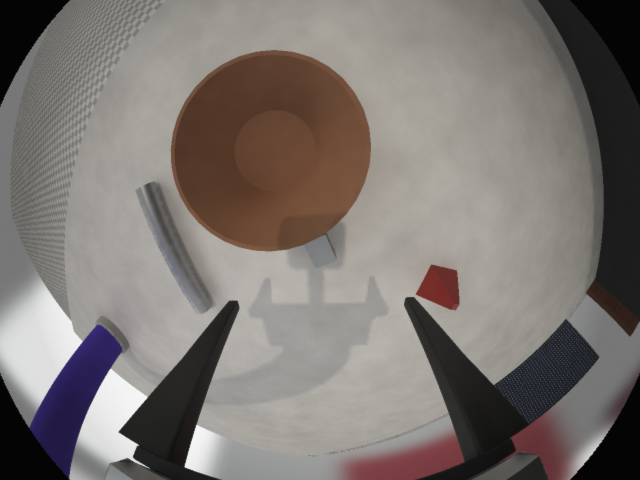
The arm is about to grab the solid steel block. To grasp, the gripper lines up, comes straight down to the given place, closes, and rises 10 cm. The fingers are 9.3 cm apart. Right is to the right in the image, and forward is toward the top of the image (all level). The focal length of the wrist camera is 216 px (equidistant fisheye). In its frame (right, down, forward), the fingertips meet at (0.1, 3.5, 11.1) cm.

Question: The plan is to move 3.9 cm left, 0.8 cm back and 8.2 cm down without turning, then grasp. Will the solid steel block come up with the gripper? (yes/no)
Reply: no
